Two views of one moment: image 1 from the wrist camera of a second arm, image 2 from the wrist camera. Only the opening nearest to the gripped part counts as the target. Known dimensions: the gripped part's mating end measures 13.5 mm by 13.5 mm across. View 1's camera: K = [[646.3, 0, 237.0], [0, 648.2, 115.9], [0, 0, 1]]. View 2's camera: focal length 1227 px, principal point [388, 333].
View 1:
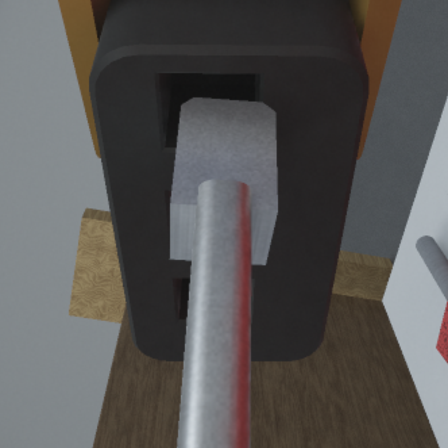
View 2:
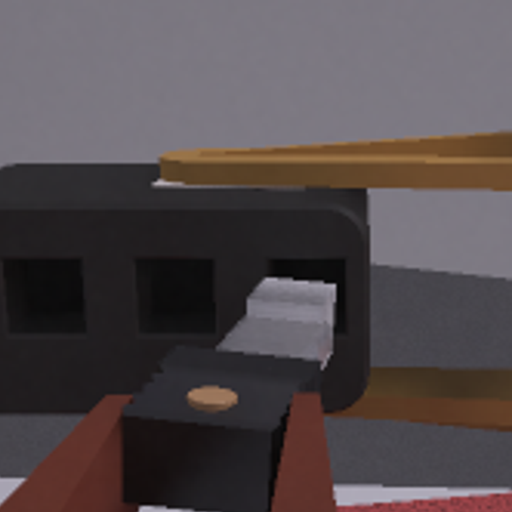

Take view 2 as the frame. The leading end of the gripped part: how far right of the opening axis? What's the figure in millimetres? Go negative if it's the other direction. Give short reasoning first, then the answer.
Tip at [302, 311], opening at [306, 297]
Gap along the axis ≈ 0.8 mm
Pushed straight in, it lands at [302, 309]
Its miss has a component of 2.0 px left
Scale that way ≈ 5.22 px/mm
Offset = 2.0 / 5.22 = 0.4 mm
=> -0.4
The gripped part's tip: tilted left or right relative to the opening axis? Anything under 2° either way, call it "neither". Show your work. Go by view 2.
Tip at [302, 311]
50 mm back along its center line: [247, 391]
If it were straight, that would be at [286, 400]
The difference has a component of 39.9 px left
At about 6.58 px/mm, that's 39.9 / 6.58 = 6.1 mm
Its back end leans asin(6.1 / 50) = 7° that way, so its tip points right
=> Right
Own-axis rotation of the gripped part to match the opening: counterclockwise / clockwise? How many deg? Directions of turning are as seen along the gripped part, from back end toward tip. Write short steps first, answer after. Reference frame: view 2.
Across its tip, its midline runs from [275, 308] to [328, 313]
Matched to the opening, that would run from [275, 310] to [328, 311]
So it's rolled about 4° clockwise
=> Counterclockwise, 4°
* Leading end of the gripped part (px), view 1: [226, 122]
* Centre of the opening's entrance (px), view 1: [210, 114]
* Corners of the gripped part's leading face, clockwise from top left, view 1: [194, 97], [262, 102], [255, 146], [192, 141]
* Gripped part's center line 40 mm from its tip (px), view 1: [213, 389]
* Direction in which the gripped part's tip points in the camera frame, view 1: [0.02, -0.74, 0.68]
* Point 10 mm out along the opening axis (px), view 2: [303, 311]
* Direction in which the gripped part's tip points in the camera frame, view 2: [0.10, -0.26, 0.96]
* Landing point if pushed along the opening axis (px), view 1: [226, 119]
